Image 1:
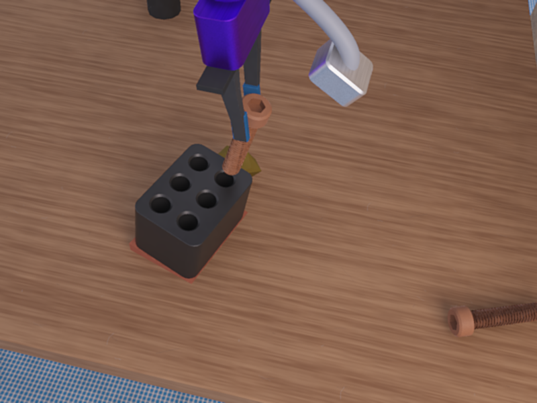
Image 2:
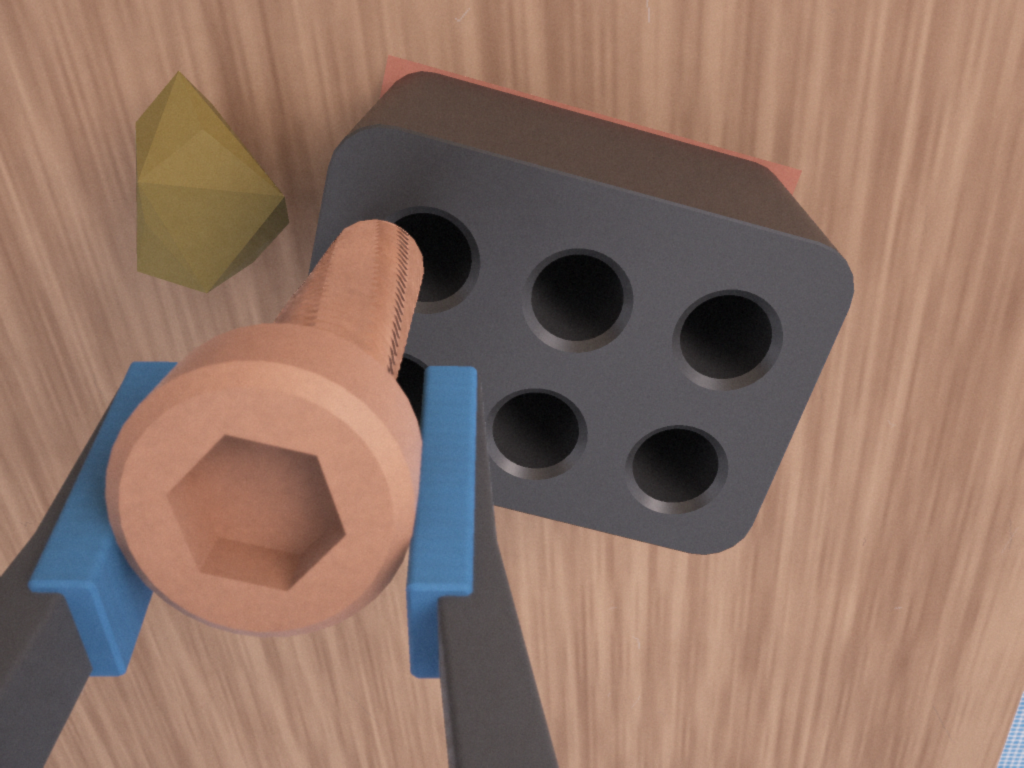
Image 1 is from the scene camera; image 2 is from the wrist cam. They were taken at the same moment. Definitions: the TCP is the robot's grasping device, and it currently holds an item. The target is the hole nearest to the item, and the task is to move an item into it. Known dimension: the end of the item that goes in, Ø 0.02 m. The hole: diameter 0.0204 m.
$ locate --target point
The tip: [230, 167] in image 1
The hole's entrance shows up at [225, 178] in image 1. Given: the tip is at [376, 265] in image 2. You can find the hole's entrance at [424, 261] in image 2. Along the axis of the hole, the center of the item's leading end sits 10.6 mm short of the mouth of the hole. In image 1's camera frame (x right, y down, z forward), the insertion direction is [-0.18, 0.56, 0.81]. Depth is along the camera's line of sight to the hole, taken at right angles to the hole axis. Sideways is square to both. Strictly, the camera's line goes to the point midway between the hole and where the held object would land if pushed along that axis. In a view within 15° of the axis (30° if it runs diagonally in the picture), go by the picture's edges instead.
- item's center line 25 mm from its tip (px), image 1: [235, 155]
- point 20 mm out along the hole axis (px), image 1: [227, 167]
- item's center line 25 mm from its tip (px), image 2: [361, 295]
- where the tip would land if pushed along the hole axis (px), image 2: [384, 249]
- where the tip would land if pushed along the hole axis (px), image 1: [229, 173]
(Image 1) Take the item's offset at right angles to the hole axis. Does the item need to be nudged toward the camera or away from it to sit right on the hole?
Toward it
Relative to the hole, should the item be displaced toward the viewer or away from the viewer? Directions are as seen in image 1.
Toward the viewer
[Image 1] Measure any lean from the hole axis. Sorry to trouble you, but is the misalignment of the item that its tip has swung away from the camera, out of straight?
Yes
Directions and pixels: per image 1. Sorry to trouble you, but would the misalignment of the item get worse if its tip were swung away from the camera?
Yes
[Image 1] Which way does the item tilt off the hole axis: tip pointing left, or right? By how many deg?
6 deg left
